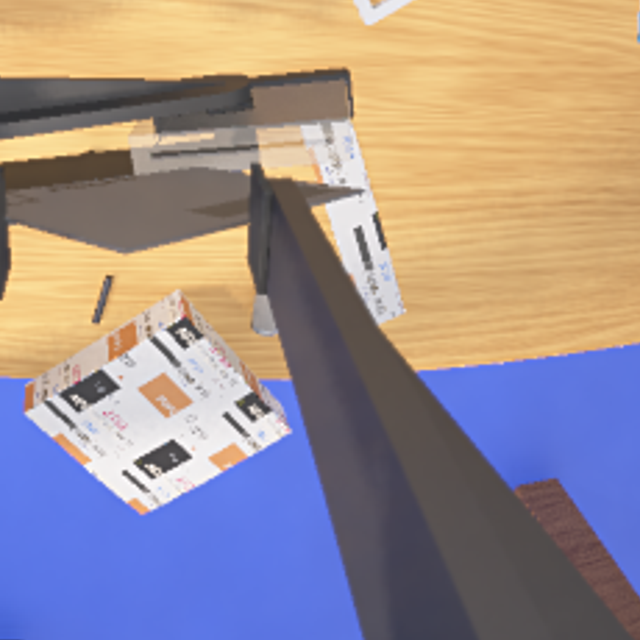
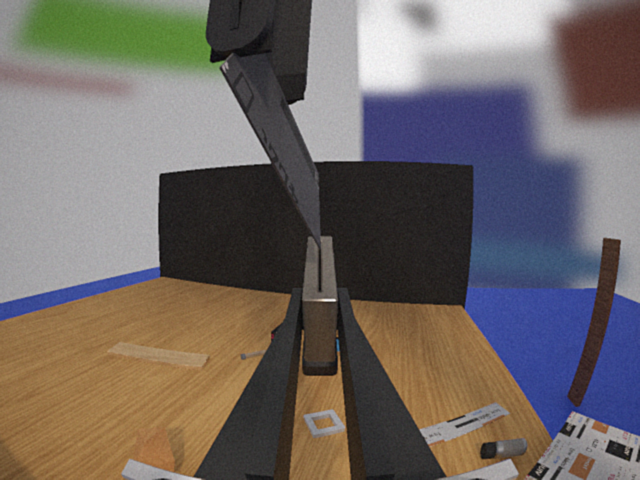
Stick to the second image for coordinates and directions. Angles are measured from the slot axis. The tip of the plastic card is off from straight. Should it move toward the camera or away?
toward
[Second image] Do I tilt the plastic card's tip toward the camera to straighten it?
Yes.
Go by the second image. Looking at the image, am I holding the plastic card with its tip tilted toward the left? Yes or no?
No
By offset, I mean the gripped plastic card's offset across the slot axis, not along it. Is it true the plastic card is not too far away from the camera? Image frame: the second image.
No
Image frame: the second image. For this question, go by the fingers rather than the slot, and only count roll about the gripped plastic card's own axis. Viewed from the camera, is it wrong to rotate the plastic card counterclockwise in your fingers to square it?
No
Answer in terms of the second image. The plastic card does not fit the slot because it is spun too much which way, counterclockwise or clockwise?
clockwise
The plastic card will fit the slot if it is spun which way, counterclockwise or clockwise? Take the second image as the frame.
counterclockwise
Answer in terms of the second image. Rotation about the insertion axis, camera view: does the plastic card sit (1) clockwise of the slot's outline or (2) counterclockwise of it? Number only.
1
